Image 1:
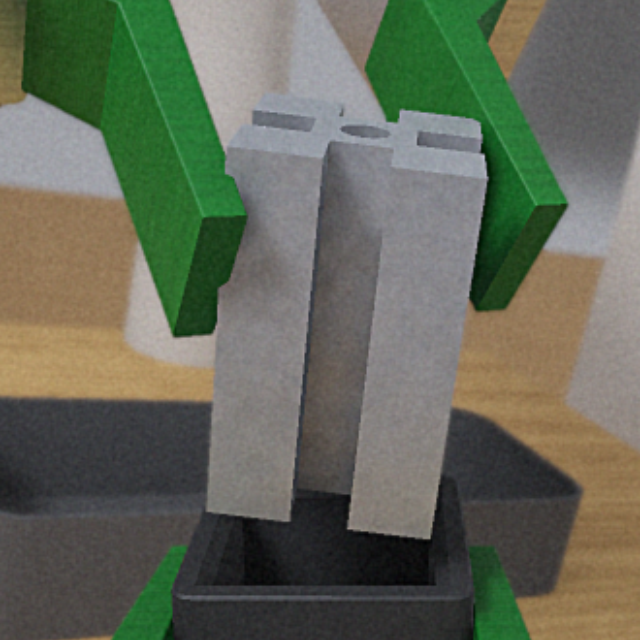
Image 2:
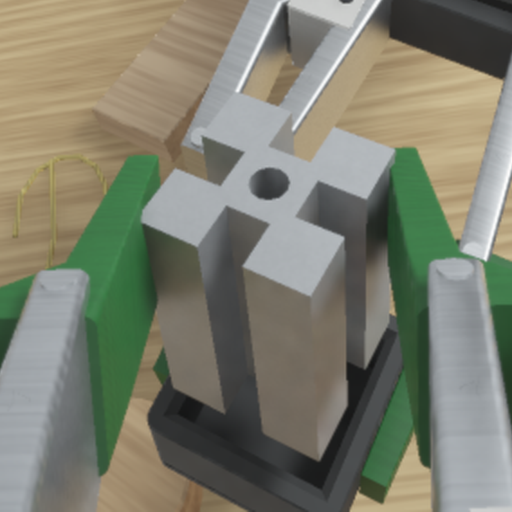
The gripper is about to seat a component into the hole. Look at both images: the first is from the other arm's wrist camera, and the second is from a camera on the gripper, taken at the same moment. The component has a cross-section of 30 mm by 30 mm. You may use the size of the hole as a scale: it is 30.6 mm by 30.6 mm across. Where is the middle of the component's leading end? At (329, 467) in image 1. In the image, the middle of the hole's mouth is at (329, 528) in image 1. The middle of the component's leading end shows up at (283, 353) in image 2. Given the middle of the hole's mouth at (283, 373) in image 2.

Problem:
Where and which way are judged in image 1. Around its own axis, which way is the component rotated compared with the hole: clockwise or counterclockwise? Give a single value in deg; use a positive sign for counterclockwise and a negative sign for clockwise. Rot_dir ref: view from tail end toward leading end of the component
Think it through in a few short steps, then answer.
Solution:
Across its leading end, its midline runs from (226, 454) to (431, 480)
Matched to the hole, that would run from (226, 456) to (431, 478)
So it's rolled about 2° clockwise
Answer: -2

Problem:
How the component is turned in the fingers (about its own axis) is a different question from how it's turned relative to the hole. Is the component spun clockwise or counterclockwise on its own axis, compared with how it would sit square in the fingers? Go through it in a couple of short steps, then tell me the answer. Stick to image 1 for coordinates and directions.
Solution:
Across its leading end, its midline runs from (226, 454) to (431, 480)
Square in the fingers, that would run from (230, 481) to (420, 454)
So it's rolled about 28° clockwise
Answer: Clockwise

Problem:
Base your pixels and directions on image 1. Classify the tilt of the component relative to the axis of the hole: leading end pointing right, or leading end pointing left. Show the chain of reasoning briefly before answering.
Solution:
Leading end at (329, 467)
30 mm back along its center line: (349, 276)
If it were straight, that would be at (325, 265)
The difference has a component of 23.7 px right
At about 7.36 px/mm, that's 23.7 / 7.36 = 3.2 mm
Its tail end leans asin(3.2 / 30) = 6° that way, so its leading end points left
Answer: Left

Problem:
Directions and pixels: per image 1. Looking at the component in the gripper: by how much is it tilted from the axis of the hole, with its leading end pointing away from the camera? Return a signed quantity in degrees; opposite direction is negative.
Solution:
9
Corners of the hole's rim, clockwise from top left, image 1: (241, 486), (429, 487), (436, 579), (210, 578)
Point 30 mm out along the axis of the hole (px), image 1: (326, 334)
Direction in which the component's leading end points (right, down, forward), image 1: [-0.12, 0.90, 0.42]
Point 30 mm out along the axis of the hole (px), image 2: (282, 313)
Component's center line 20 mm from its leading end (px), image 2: (278, 292)
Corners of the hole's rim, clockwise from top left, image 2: (250, 273), (386, 337), (321, 487), (176, 411)
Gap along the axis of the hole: 9.9 mm
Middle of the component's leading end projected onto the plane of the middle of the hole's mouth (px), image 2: (284, 371)
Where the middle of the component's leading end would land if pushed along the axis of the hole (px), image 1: (330, 529)

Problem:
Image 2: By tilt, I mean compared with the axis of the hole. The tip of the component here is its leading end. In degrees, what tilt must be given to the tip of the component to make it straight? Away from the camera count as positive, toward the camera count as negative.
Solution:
+11°

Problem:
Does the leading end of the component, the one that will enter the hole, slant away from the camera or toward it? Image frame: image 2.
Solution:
toward
